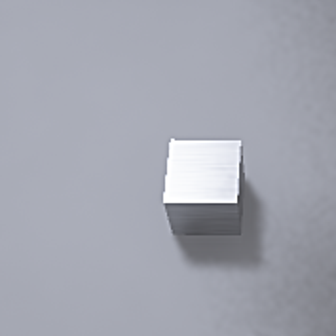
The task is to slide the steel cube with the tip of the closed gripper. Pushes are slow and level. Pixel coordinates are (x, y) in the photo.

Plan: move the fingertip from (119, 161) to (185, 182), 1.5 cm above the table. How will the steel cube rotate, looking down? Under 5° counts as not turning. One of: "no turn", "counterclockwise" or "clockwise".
no turn
